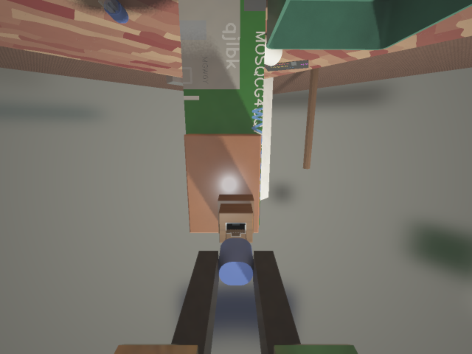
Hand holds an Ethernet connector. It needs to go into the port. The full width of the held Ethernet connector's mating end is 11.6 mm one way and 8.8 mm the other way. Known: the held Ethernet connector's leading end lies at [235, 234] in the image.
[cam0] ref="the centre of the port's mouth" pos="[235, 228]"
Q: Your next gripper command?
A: It's lined up and straight, so guide it straight in.

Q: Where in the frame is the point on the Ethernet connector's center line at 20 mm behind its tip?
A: [235, 254]

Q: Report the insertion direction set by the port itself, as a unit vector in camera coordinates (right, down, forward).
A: [0.00, -0.24, 0.97]

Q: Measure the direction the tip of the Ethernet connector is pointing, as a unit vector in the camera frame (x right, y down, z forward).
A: [0.00, -0.24, 0.97]

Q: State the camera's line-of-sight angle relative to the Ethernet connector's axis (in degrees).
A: 29

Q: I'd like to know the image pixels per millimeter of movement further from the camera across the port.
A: 1.4

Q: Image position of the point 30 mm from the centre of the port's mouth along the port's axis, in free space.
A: [235, 257]

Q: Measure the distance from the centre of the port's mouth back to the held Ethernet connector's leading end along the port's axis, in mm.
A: 7.6

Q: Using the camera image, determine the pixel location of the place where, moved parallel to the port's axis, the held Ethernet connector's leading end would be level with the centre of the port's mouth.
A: [236, 228]

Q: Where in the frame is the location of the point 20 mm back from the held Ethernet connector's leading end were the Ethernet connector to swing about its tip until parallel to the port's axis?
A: [235, 254]
